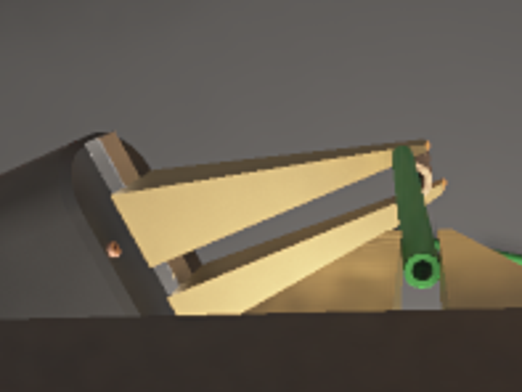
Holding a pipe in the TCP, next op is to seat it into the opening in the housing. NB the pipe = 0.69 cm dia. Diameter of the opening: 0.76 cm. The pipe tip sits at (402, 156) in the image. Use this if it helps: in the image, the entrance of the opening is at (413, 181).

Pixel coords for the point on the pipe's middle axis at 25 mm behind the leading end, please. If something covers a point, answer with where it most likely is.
(405, 171)
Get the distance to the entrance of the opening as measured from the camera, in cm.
28.1 cm
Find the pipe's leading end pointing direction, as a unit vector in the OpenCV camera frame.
[-0.09, -0.25, 0.96]
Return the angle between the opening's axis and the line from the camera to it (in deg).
12
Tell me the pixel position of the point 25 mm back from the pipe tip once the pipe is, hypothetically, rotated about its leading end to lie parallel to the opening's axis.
(401, 173)
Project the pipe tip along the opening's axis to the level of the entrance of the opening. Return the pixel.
(402, 156)
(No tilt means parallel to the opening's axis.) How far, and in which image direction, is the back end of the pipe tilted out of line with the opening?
2° to the right
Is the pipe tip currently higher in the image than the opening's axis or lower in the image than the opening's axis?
higher
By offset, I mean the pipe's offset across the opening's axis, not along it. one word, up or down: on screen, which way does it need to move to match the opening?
down
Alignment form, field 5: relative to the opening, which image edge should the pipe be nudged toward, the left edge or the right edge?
Right edge
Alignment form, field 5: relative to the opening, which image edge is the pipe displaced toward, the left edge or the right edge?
Left edge
